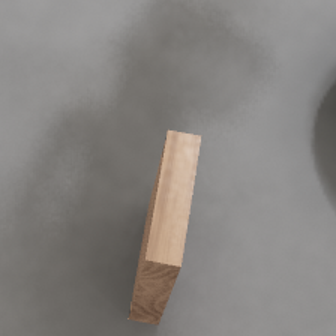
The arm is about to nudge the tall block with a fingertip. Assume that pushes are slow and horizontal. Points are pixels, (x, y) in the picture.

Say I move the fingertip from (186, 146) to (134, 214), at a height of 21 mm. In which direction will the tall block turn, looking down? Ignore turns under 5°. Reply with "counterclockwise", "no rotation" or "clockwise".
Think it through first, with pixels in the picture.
In the picture, it goes mostly down.
The center of mass is at (162, 232). Projected to the push's height, it's at (158, 245).
The push's line passes left of the center of mass.
Pushing down, left of the center of mass, turns it counterclockwise.
Answer: counterclockwise
